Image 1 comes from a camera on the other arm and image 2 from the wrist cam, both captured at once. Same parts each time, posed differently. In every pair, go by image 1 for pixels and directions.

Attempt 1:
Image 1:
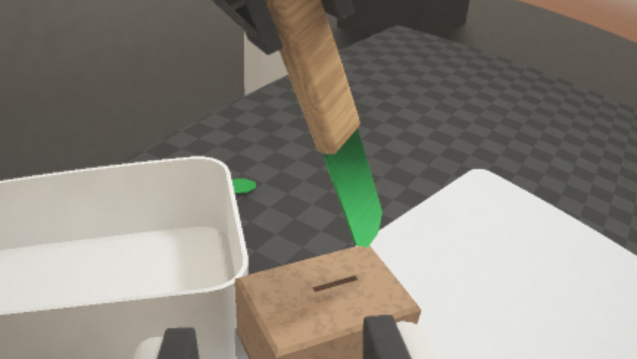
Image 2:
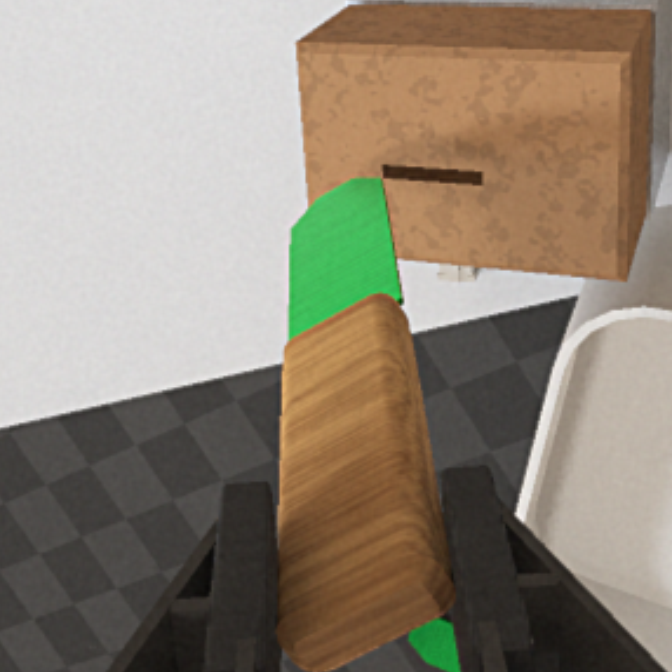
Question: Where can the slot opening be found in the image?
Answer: (335, 283)
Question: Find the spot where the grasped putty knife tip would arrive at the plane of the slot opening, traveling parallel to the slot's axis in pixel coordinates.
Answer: (364, 286)

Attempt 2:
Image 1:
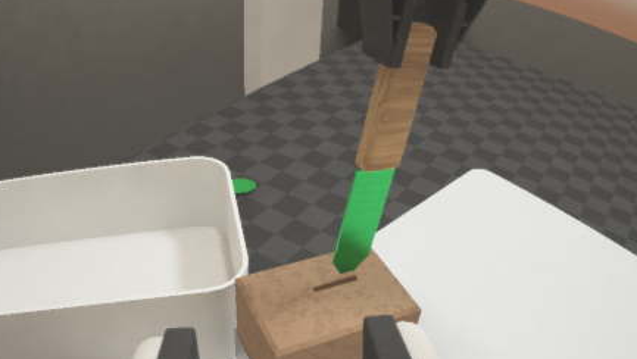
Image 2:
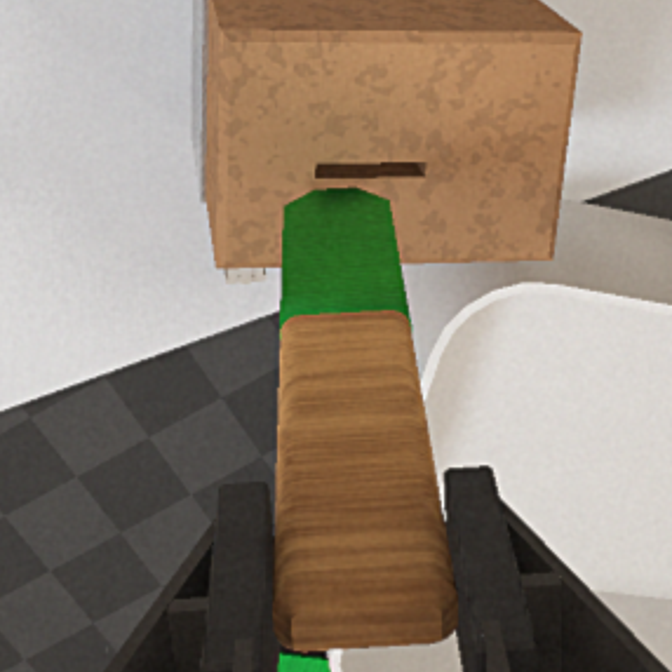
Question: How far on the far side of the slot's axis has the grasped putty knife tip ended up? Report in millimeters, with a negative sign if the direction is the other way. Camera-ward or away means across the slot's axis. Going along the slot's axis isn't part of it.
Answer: 6.6
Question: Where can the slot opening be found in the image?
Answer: (335, 283)
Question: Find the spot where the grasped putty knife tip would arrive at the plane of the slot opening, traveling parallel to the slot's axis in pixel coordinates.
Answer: (346, 275)

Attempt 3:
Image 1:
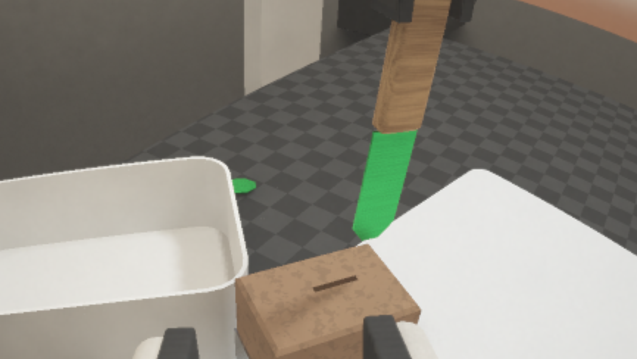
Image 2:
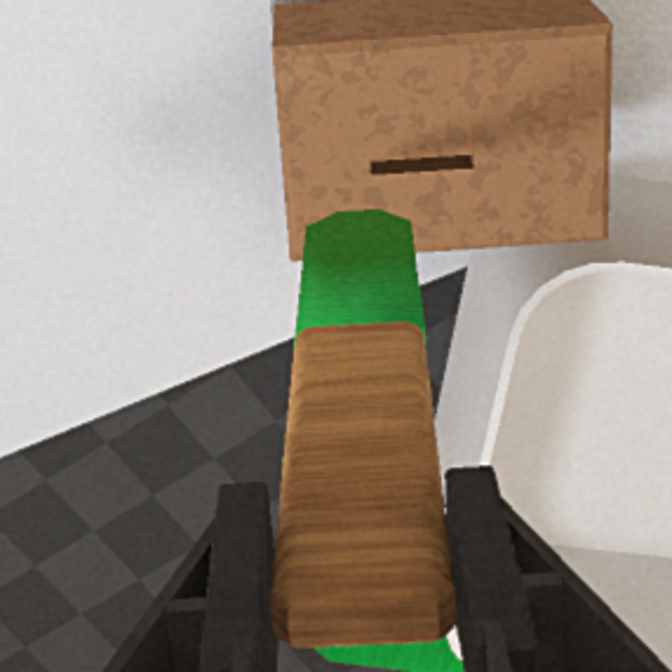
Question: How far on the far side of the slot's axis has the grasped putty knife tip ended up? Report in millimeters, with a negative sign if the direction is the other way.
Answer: 8.3
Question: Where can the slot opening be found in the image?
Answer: (335, 283)
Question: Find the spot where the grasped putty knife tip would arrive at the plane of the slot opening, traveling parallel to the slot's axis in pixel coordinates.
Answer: (363, 275)

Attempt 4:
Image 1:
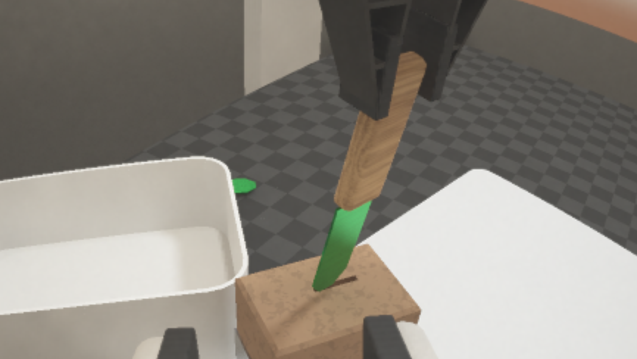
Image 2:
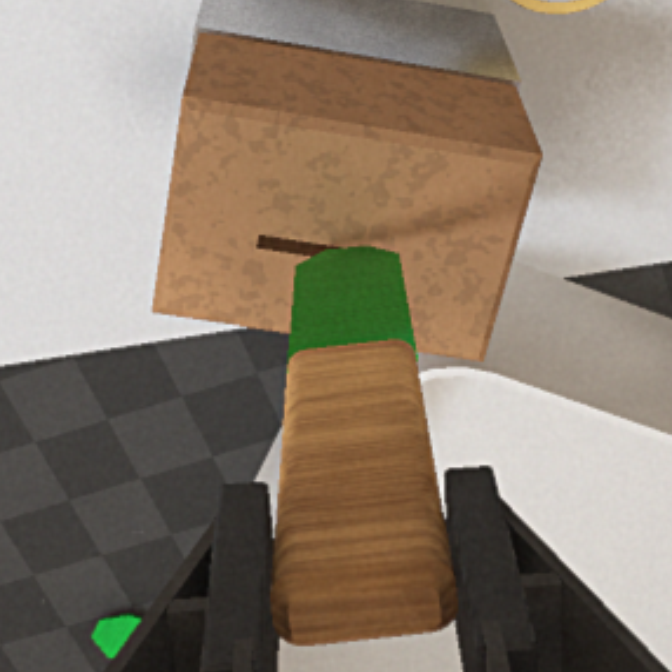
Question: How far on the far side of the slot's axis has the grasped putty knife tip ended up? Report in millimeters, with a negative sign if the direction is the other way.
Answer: -5.8
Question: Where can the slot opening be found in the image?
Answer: (335, 283)
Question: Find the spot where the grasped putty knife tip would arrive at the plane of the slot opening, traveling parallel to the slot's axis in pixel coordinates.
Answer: (325, 291)

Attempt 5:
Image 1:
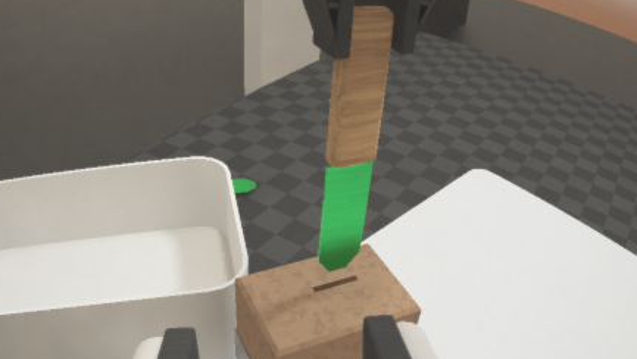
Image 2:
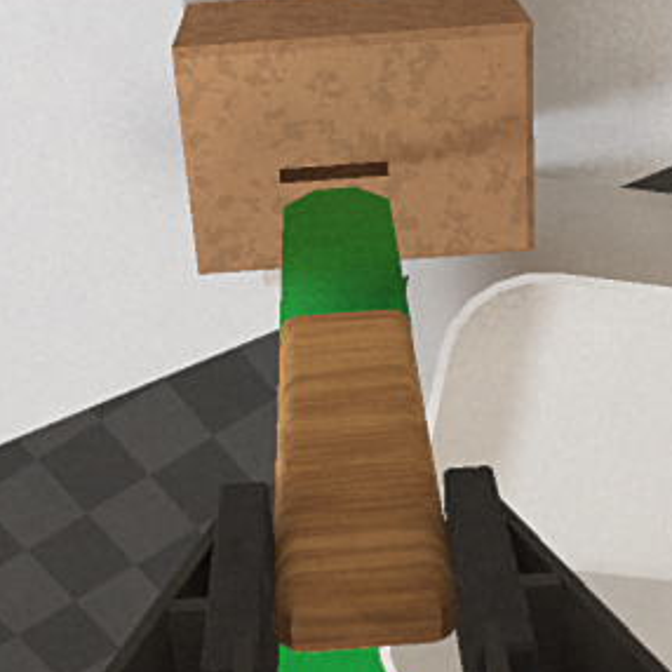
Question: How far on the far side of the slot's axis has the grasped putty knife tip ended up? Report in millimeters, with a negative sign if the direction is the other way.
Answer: 0.0
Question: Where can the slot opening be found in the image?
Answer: (335, 283)
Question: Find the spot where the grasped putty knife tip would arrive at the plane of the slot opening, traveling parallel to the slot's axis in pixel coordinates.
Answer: (335, 283)

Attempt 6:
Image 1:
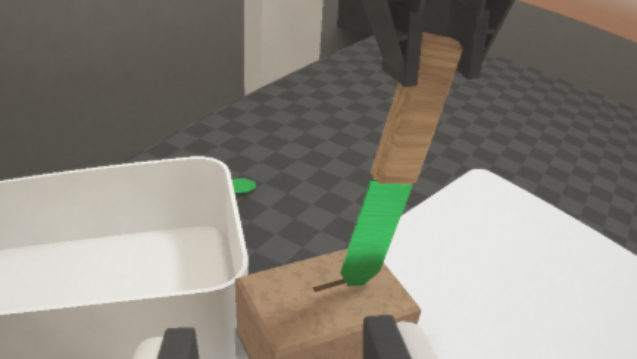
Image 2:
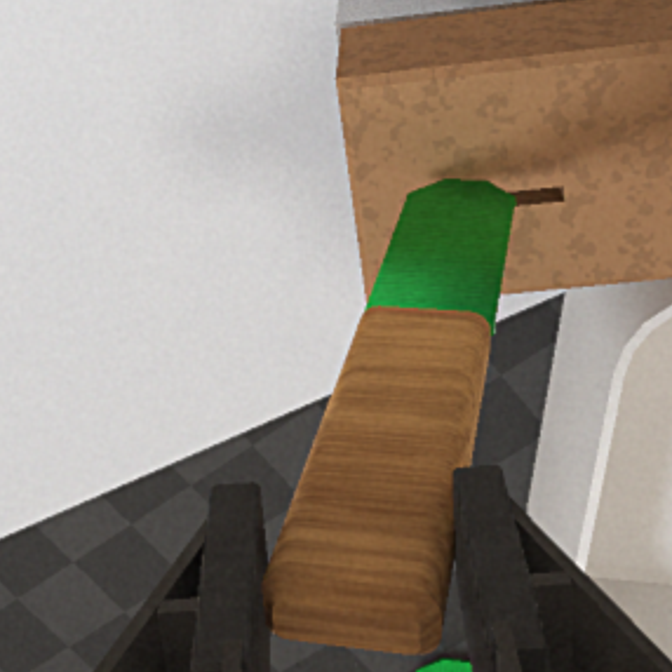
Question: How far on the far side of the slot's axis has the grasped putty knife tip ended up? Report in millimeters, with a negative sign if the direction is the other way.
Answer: -0.2
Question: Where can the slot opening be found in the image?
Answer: (335, 283)
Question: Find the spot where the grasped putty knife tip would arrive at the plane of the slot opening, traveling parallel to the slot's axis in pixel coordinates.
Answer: (355, 286)
